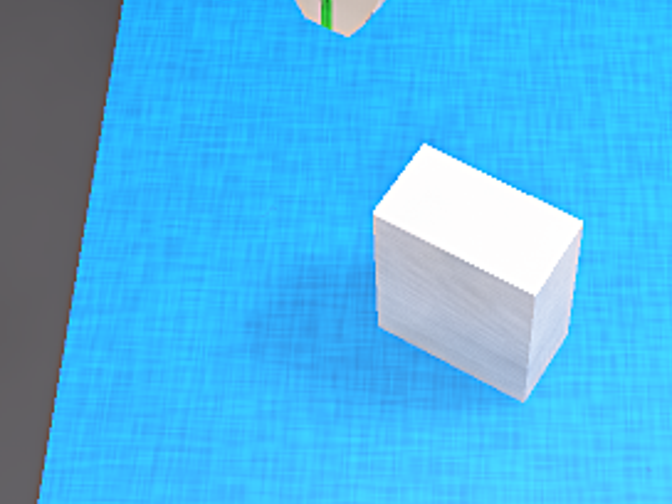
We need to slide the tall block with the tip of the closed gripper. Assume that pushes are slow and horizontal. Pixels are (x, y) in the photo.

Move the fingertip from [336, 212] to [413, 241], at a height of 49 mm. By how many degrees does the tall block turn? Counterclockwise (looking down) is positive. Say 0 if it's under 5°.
0
